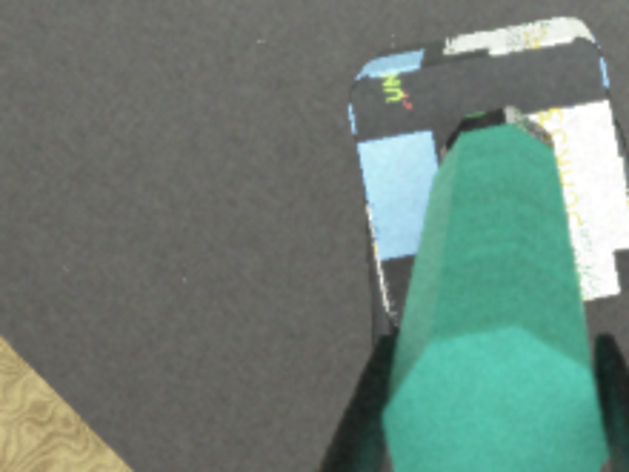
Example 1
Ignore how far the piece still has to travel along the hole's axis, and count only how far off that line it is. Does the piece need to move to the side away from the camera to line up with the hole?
Yes
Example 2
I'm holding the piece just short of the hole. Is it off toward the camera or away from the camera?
It's off toward the camera.
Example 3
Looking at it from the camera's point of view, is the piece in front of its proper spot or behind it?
front
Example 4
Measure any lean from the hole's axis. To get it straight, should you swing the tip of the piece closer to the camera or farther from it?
farther
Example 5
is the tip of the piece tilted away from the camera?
no
